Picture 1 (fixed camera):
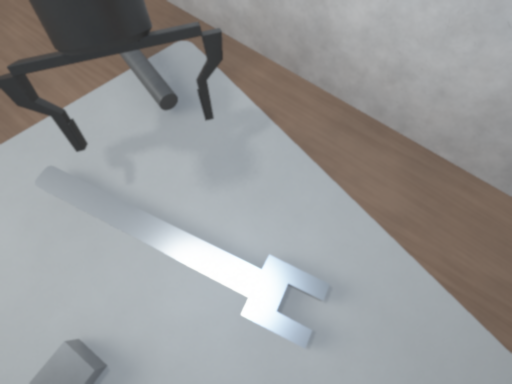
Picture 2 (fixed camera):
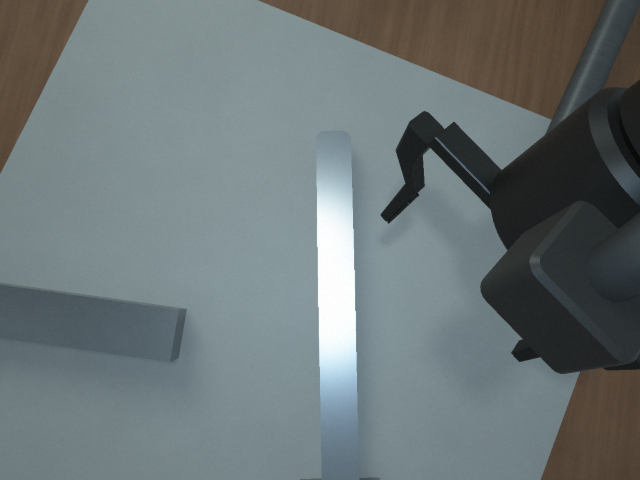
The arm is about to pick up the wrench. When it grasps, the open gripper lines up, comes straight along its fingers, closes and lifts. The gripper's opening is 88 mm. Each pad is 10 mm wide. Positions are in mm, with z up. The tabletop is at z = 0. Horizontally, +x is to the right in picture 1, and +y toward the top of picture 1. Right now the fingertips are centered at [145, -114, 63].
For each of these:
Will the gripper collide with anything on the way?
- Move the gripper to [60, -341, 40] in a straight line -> No
